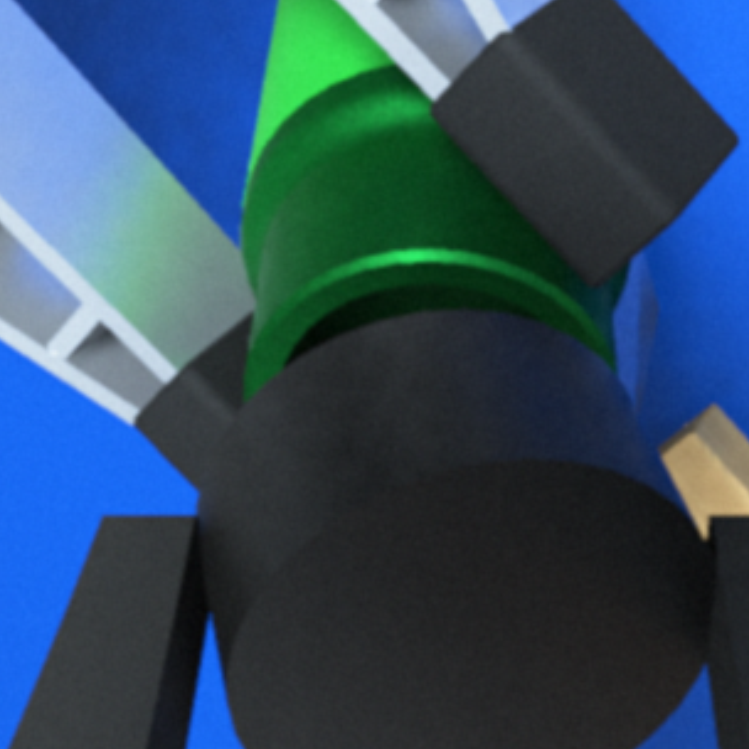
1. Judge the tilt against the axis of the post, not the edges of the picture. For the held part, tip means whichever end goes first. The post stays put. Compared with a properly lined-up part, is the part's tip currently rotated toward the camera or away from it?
The tip is rotated 4° away from the camera.
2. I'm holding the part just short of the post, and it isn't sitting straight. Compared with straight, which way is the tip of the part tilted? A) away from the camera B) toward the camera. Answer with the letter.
A
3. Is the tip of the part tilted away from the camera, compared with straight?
Yes
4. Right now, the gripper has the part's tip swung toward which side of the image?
Left
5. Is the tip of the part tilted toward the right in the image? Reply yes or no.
no
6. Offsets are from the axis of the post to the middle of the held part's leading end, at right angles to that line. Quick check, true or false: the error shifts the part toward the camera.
True
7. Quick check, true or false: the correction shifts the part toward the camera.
False
